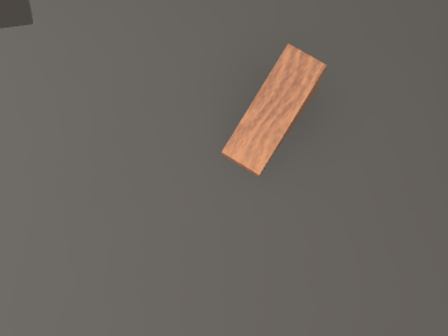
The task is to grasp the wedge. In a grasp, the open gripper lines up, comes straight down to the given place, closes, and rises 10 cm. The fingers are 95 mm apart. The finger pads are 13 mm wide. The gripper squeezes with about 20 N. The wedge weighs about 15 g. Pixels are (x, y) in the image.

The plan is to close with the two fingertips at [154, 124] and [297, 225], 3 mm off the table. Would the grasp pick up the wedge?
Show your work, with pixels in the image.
Way in: clear.
Between the pads: nothing. They close 4 mm to the side of it.
Answer: No
